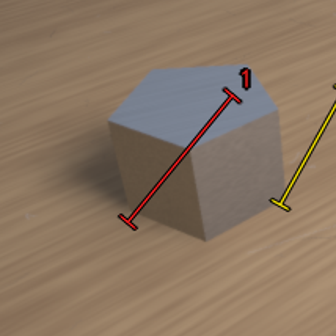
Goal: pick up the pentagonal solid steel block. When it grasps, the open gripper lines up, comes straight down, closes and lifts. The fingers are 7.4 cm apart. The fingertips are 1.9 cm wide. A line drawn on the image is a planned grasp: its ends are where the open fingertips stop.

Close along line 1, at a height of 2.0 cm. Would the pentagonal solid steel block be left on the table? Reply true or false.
false
